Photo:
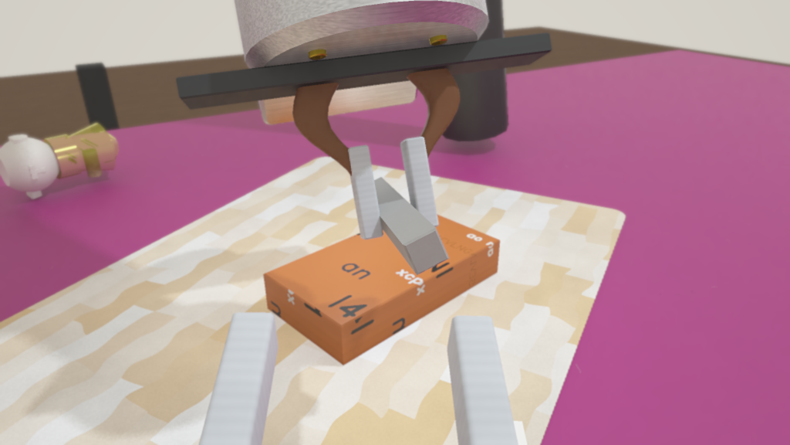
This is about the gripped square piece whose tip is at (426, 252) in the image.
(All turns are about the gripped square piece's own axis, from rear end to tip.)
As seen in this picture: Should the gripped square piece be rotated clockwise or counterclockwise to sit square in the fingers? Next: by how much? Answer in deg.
clockwise, 17 degrees
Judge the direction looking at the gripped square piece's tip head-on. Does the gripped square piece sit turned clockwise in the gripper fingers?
no
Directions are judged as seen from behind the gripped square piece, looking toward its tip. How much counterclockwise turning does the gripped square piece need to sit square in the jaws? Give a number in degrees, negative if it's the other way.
17
